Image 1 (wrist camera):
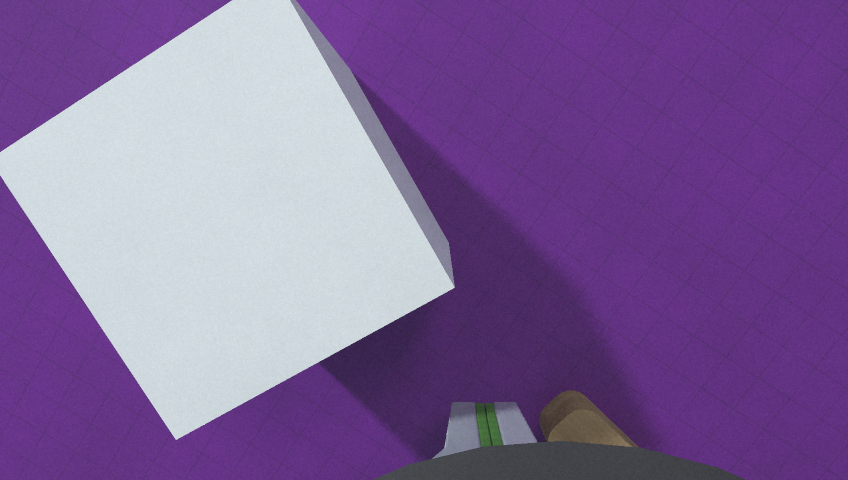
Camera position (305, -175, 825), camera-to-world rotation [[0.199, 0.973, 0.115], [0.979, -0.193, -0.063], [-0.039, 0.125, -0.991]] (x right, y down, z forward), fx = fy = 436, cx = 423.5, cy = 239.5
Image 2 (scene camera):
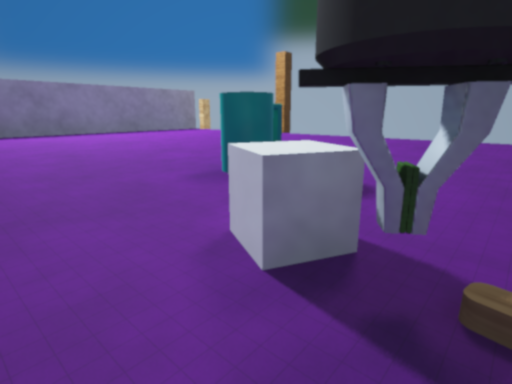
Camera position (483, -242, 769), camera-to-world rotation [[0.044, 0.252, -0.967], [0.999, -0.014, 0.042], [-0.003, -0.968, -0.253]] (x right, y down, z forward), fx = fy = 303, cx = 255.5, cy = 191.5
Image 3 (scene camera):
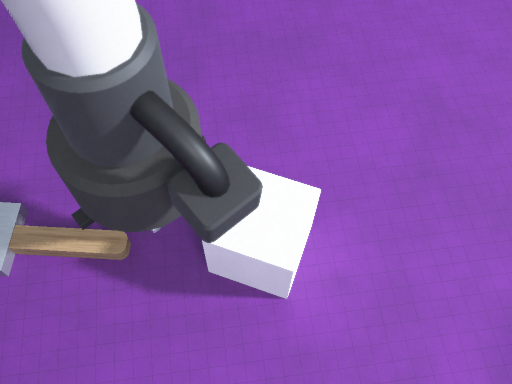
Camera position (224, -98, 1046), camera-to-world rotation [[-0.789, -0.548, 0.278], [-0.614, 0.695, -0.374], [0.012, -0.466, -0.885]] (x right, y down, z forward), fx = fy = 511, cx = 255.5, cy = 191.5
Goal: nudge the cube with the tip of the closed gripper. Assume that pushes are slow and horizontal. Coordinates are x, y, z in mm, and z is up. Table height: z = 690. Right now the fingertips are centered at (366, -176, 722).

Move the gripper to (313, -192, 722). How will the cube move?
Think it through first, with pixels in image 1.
The push goes from (483, 427) to (378, 234).
In image 1, it goes mostly up.
The center of mass is at (283, 212).
The push's line passes right of the center of mass.
Pushing up, right of the center of mass, turns it counterclockwise.
Answer: It slides, and turns counterclockwise by about 15° (seen from above).
